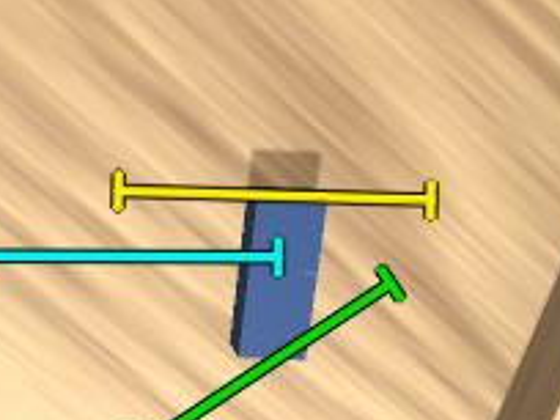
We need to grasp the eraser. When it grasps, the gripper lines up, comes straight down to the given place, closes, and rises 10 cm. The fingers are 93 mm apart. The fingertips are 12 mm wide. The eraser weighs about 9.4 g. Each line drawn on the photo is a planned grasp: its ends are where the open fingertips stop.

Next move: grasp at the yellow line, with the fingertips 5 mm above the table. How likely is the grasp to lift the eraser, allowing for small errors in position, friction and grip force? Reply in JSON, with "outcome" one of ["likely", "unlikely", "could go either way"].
{"outcome": "likely"}
